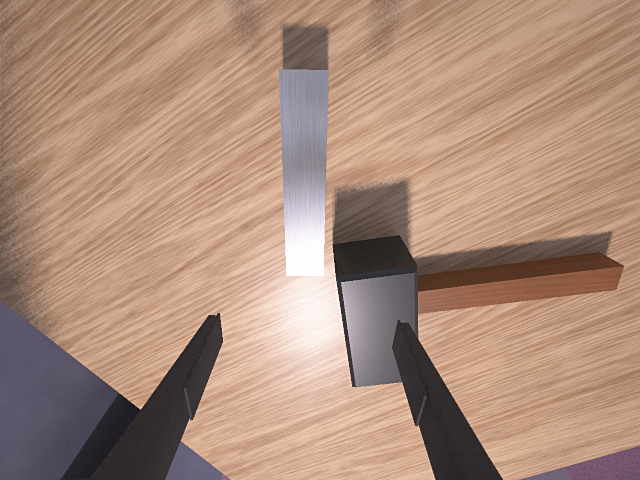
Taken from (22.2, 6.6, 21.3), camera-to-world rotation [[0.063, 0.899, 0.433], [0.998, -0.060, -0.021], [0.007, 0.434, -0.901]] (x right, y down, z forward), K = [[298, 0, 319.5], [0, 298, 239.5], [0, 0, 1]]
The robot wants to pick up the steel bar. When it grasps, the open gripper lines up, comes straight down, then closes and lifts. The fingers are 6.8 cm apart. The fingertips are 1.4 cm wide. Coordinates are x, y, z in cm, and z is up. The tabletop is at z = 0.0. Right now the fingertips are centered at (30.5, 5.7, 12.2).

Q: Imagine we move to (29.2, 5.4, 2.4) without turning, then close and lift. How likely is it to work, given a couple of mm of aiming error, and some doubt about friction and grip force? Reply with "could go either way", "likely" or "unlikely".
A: could go either way

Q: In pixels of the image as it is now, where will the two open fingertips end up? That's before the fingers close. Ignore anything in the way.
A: (255, 210) and (356, 215)
